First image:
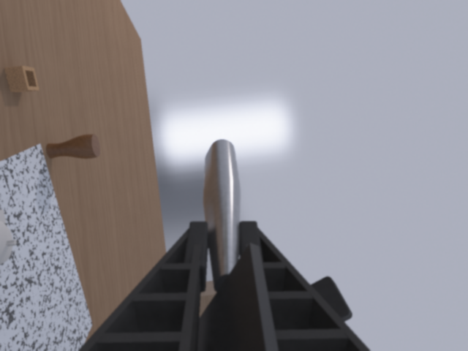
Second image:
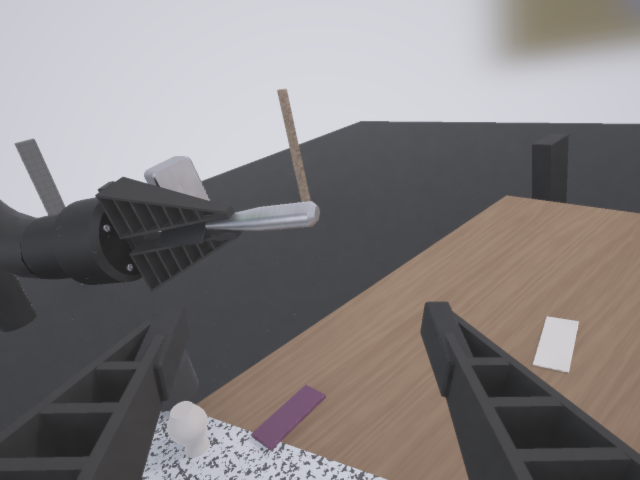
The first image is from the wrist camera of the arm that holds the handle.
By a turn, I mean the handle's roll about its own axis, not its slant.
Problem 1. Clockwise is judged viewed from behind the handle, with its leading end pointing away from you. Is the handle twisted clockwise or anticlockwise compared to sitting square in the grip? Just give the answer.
clockwise
